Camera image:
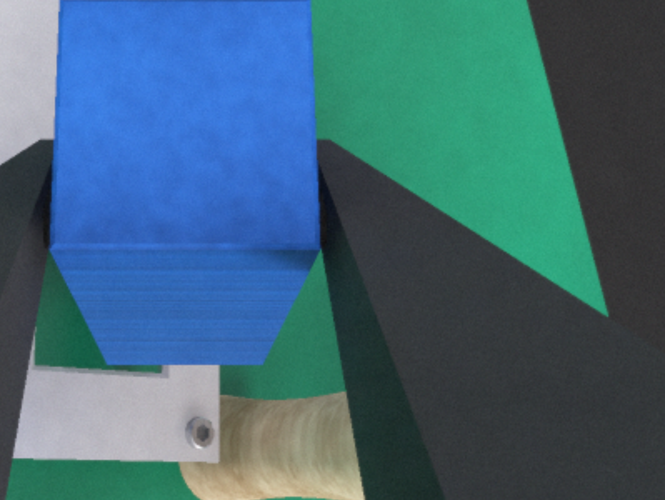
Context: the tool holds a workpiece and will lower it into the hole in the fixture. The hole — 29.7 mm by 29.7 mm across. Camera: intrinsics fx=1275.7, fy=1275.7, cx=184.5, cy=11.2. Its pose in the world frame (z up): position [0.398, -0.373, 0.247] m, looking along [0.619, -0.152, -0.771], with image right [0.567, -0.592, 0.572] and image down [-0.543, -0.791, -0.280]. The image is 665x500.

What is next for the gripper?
Swing the workpiece's back end 9.5 degrees toward the bottom of the picture and 33.8 degrees to the far side, pivoting on its tip. Move the workpiece 2 mm toward the top of the picture. Then guide it straight in.
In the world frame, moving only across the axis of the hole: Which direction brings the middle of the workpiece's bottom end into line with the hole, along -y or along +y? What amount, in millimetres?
+y, 1 mm
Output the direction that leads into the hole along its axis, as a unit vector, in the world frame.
[0.00, 0.00, -1.00]
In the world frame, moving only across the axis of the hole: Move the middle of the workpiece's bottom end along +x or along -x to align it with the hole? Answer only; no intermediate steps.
+x
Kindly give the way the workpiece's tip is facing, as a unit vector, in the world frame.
[0.37, -0.43, -0.82]
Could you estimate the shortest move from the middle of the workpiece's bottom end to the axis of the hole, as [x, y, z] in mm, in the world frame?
[1.4, 1.4, 0.0]
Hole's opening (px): (104, 293)
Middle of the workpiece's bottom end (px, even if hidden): (184, 286)
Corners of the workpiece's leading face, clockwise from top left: (113, 214), (256, 214), (259, 361), (110, 361)
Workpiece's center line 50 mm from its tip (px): (184, 229)
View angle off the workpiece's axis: 9.5 degrees
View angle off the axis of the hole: 32.2 degrees
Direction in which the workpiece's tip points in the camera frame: [0.00, 0.37, 0.93]
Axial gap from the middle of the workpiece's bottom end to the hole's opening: 28 mm
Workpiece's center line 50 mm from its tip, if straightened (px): (370, 249)
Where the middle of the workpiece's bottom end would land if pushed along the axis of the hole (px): (104, 302)
